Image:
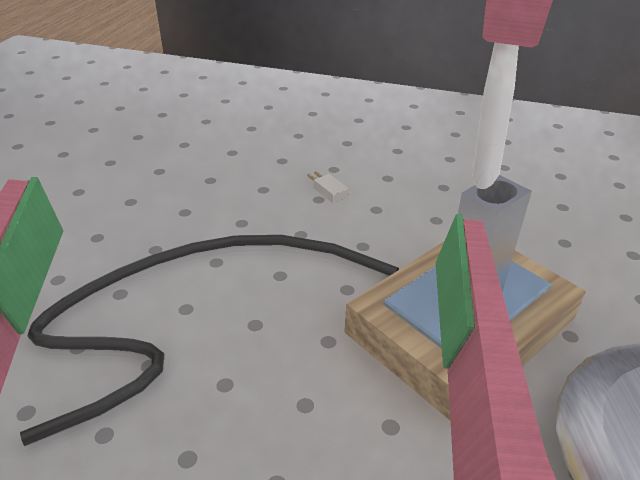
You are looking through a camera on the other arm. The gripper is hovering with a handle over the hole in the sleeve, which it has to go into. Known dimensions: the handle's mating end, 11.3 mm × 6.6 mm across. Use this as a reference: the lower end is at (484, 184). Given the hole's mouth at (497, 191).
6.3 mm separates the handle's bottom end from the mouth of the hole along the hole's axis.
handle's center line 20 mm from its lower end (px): (492, 133)
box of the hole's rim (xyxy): [476, 180, 517, 203]
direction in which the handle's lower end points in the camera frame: [0.03, 0.80, 0.59]
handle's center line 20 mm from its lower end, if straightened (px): (495, 134)
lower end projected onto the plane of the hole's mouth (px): (480, 199)
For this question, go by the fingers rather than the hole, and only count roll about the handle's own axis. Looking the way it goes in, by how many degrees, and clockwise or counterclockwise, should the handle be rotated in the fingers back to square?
It should be rotated 30° counterclockwise back to square.
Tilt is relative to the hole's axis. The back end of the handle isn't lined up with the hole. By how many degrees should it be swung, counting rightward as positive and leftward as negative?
+3°
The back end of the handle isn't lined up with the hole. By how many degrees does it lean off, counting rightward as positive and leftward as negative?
-3°
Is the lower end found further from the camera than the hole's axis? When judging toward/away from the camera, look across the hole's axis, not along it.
no
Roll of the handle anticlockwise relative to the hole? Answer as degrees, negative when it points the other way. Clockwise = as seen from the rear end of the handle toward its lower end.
-1
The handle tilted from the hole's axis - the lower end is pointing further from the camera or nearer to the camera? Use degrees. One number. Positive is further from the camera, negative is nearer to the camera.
-2
